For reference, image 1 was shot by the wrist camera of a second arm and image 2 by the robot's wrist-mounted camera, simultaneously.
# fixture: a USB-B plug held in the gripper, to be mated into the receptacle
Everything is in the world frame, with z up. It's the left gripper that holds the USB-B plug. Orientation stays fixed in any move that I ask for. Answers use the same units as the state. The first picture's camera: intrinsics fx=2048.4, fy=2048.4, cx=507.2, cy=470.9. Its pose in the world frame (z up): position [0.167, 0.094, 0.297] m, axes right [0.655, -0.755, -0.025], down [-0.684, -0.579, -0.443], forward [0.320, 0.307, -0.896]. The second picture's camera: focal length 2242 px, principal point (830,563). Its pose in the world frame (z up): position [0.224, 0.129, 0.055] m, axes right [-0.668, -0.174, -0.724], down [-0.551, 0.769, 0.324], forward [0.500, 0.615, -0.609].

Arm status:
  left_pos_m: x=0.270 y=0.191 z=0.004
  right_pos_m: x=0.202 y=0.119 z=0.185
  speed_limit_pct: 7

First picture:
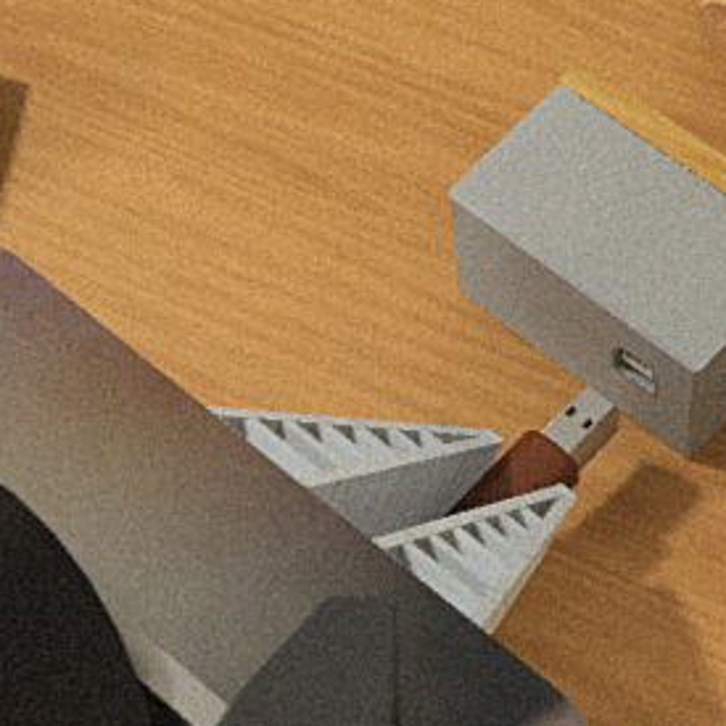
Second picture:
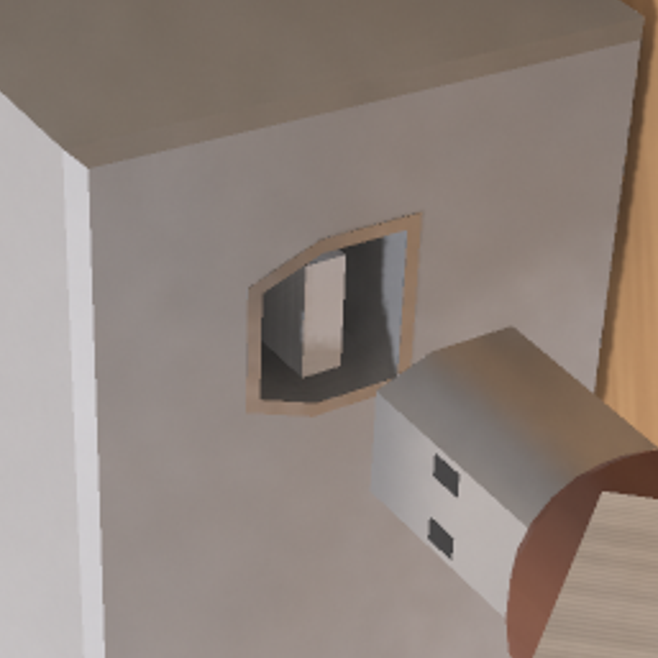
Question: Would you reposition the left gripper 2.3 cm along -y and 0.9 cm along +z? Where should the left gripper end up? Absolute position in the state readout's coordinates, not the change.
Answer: x=0.270 y=0.168 z=0.013
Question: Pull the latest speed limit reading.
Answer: 7%
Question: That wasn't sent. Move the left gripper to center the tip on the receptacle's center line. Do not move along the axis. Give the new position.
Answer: x=0.270 y=0.191 z=0.004
